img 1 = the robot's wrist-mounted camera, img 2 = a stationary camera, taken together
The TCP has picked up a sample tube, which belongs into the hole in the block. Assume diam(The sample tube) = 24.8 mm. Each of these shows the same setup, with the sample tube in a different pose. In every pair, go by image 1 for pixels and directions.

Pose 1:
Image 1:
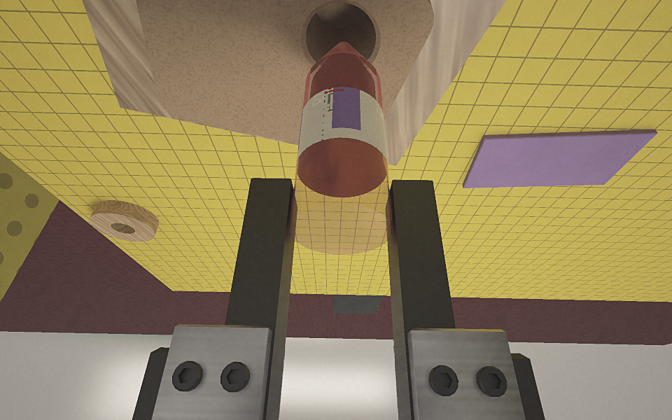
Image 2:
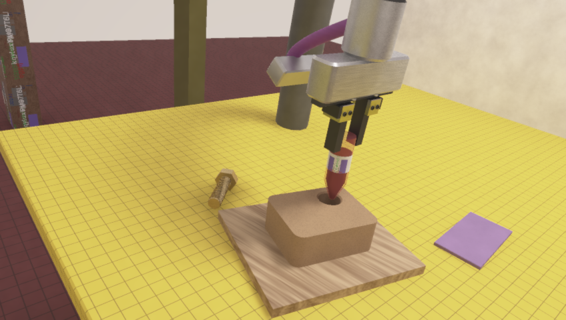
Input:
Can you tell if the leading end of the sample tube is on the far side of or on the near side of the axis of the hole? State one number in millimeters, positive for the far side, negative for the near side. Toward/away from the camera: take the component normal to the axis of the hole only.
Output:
+2
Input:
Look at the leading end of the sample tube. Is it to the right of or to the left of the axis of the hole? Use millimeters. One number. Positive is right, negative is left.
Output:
+1
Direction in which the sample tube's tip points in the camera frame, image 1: [0.02, -0.85, 0.53]

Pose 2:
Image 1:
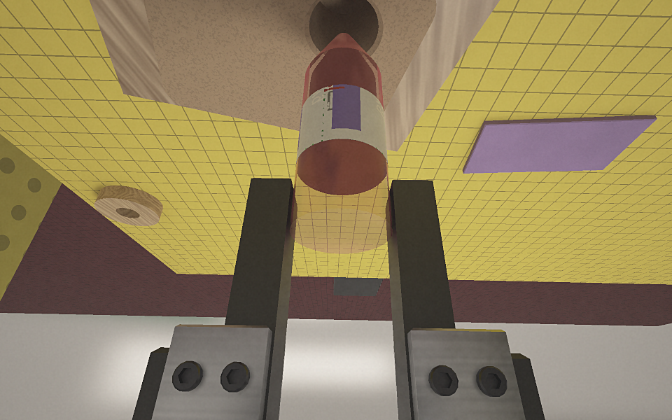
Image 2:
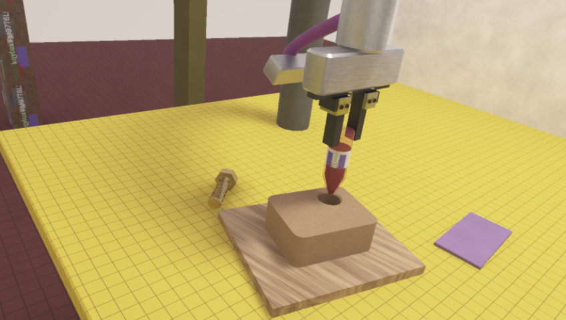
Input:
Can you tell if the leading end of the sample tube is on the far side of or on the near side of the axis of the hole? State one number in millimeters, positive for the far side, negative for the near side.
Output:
0
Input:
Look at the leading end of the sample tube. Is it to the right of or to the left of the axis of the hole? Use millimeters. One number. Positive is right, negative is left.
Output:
0
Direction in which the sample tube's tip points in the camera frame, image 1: [0.02, -0.87, 0.49]

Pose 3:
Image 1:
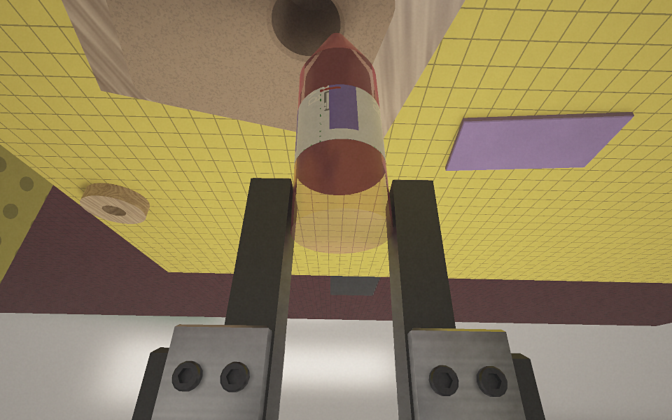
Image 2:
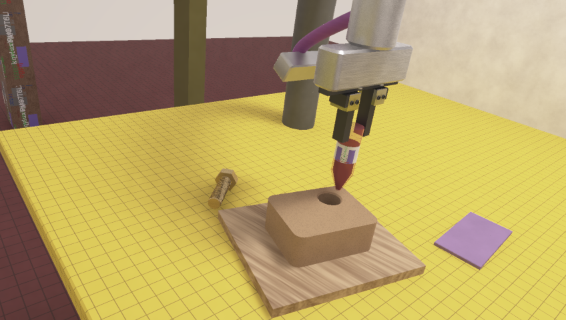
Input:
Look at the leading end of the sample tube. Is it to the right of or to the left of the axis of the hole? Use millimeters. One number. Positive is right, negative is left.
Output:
+11
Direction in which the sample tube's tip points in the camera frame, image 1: [-0.02, -0.87, 0.49]
